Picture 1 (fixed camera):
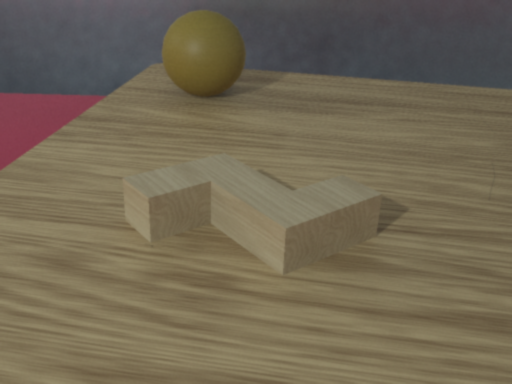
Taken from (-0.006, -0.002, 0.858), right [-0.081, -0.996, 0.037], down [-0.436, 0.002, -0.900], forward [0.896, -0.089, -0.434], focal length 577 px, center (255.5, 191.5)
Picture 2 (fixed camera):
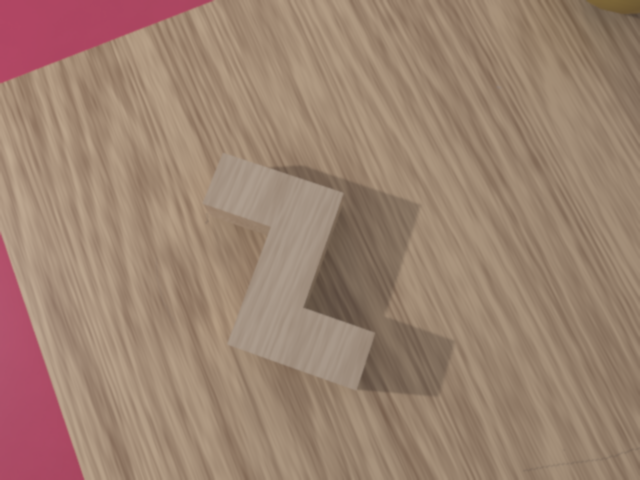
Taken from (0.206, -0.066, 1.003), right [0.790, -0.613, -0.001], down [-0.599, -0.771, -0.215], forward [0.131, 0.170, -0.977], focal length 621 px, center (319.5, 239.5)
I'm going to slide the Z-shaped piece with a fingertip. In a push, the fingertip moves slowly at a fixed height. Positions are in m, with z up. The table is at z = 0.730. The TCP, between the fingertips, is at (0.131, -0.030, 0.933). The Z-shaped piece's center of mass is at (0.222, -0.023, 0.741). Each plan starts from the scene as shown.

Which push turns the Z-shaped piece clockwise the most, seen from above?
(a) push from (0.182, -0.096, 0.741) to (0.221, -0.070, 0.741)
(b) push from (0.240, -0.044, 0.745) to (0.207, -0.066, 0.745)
(b)

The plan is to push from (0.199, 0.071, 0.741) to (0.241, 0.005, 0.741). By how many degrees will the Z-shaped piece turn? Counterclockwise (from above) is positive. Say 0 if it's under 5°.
-21

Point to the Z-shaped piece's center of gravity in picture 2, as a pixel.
(288, 271)

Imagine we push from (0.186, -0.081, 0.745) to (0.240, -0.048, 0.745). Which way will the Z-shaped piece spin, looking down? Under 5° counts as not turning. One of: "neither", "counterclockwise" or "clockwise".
counterclockwise

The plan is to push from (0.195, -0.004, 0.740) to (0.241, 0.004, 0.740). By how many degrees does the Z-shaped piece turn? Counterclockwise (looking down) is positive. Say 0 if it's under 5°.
-21

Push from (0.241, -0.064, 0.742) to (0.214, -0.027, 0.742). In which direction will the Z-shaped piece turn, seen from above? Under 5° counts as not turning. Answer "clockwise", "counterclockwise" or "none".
clockwise

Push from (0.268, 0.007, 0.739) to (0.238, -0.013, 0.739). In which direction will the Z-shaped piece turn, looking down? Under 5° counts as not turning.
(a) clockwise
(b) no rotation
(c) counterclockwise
b

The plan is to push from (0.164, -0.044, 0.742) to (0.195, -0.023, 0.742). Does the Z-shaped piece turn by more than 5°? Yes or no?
Yes

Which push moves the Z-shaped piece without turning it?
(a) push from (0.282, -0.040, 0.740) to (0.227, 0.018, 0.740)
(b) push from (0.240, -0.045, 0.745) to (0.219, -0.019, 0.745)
(b)

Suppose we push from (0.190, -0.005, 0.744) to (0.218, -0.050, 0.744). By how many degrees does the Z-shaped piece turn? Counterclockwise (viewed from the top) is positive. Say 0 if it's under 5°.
38

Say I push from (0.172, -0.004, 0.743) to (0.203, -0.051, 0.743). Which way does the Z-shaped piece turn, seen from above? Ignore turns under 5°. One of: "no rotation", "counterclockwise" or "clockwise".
counterclockwise

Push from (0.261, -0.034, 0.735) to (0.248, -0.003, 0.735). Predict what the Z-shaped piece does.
It slides, and turns counterclockwise by about 20° (seen from above).
